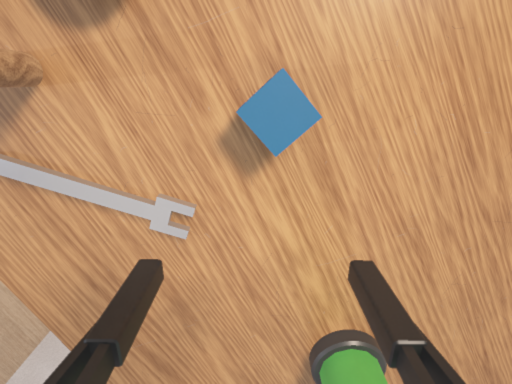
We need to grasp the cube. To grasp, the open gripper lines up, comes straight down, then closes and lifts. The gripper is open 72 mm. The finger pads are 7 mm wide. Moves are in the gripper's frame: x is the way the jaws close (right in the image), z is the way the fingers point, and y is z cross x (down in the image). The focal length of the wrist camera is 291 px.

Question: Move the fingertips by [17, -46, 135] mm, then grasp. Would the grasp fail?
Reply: No.

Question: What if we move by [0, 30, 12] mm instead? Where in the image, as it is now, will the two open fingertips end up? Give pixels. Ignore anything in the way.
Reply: [178, 308] and [333, 309]

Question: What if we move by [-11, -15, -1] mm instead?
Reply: [129, 235] and [324, 236]

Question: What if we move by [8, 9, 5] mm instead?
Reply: [187, 280] and [360, 281]
